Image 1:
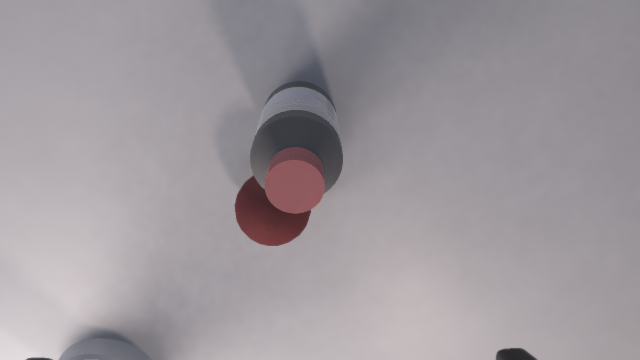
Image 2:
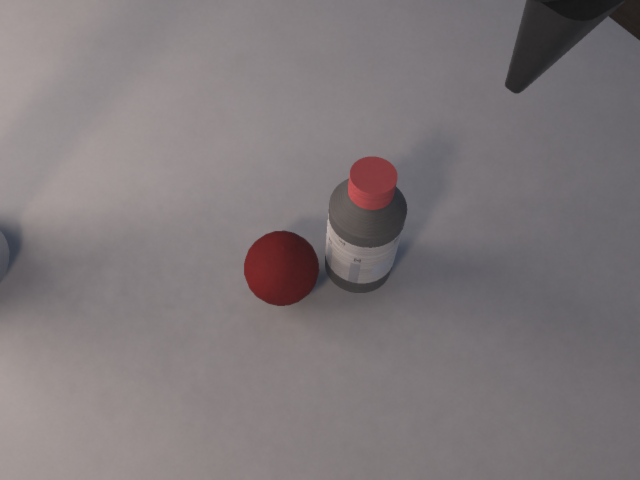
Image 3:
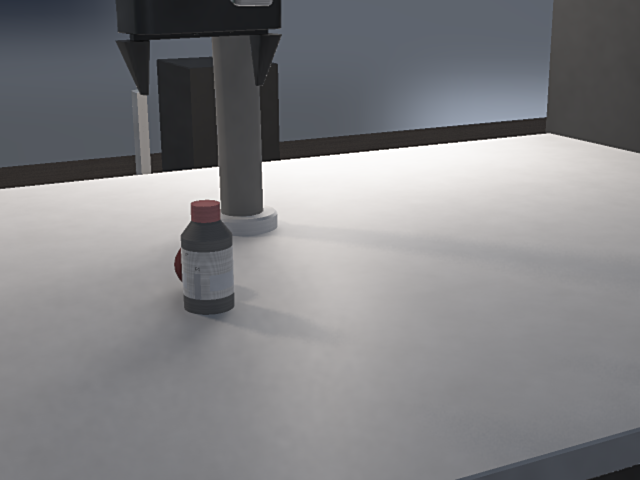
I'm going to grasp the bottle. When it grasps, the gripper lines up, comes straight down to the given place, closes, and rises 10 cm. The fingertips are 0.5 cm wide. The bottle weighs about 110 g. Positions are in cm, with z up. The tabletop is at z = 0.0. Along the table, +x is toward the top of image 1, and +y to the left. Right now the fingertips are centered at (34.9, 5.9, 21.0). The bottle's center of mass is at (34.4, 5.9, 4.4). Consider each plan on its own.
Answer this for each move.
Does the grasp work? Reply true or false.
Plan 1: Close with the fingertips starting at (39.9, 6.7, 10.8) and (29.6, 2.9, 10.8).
false
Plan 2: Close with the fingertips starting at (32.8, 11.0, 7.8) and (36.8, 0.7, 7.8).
true
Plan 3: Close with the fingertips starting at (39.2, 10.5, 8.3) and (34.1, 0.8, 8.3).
false
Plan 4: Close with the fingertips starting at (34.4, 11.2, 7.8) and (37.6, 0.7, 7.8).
false
